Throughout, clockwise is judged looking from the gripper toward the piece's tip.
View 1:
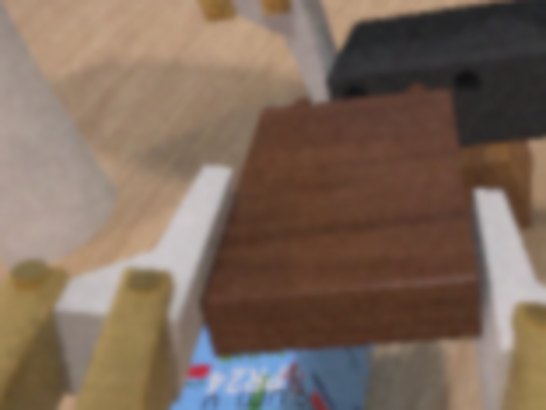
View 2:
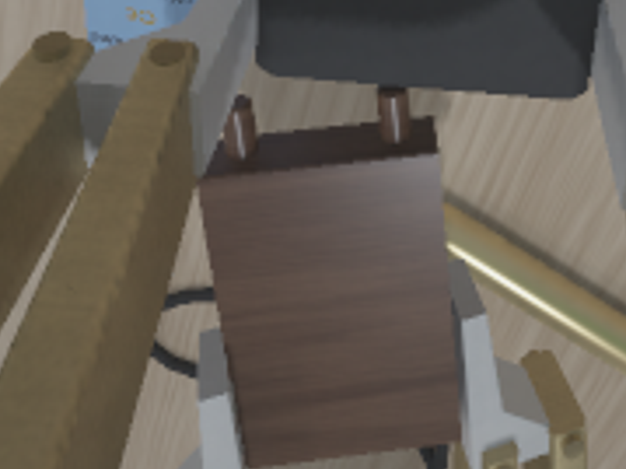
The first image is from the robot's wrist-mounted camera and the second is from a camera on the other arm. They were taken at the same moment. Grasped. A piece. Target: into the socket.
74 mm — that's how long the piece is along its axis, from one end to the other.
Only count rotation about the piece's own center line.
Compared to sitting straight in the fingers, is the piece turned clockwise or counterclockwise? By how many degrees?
12° counterclockwise

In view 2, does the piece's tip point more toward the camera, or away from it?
Toward

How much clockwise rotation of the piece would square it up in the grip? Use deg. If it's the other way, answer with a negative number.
12
